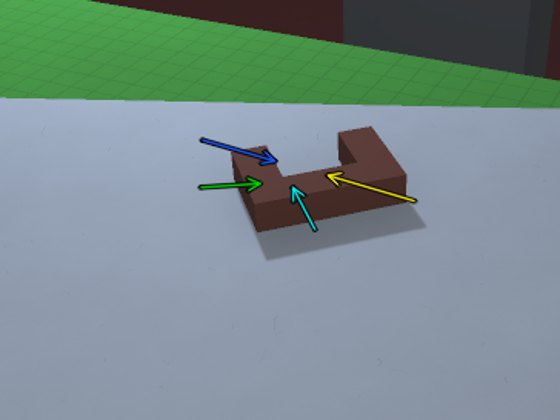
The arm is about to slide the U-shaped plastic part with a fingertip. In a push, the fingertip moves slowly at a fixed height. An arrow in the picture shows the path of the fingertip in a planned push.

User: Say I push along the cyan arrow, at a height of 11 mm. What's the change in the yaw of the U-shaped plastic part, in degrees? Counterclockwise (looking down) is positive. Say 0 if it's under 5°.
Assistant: -20
